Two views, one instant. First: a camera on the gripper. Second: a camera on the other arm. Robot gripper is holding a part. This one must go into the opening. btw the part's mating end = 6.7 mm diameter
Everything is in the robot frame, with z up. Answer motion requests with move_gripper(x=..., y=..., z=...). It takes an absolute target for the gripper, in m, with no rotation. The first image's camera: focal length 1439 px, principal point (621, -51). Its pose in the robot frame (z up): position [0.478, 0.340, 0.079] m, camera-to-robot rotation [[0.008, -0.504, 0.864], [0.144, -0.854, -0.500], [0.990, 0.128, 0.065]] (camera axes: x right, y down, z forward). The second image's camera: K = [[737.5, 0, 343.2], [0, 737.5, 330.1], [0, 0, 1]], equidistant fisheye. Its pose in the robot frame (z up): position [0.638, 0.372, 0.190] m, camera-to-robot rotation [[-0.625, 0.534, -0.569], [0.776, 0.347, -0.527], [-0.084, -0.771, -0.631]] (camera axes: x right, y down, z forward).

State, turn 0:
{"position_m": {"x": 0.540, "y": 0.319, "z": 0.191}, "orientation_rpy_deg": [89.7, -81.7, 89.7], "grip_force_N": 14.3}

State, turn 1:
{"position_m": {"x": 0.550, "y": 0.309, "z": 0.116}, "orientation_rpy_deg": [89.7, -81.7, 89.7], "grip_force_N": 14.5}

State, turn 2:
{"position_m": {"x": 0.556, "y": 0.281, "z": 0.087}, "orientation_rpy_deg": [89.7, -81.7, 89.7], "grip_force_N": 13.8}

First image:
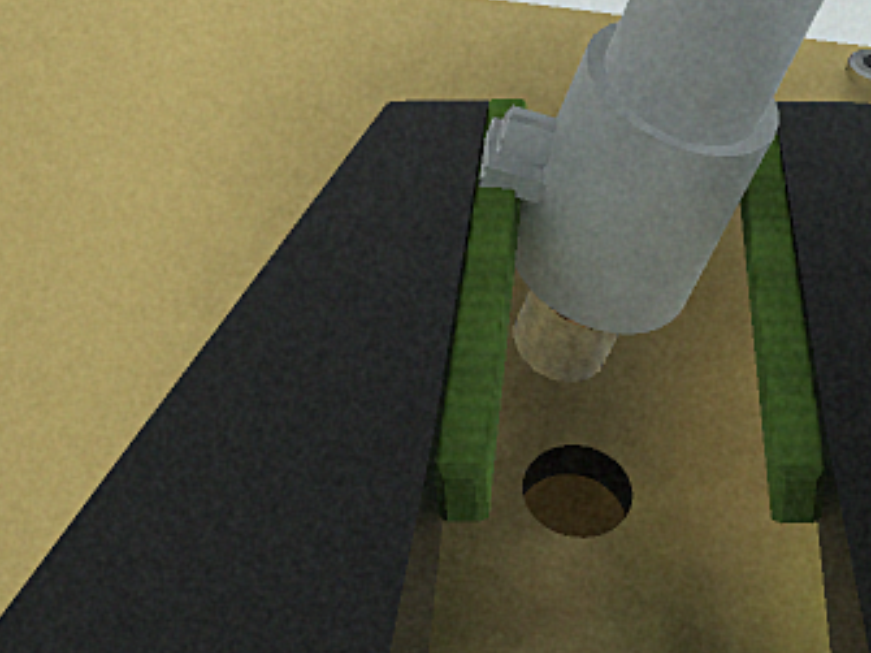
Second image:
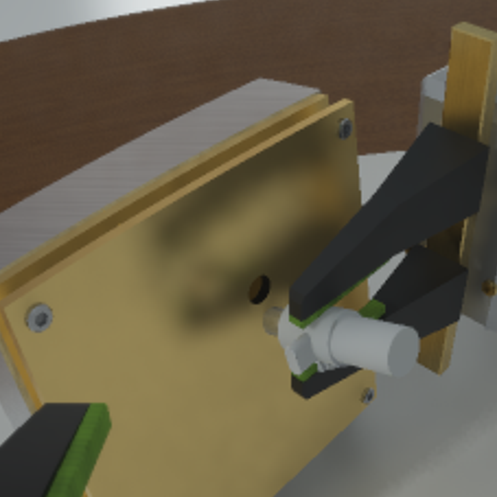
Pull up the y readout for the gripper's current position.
0.281
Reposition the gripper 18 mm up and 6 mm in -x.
move_gripper(x=0.550, y=0.281, z=0.105)
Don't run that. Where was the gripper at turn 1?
{"x": 0.550, "y": 0.309, "z": 0.116}
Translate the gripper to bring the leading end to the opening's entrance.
move_gripper(x=0.551, y=0.273, z=0.090)
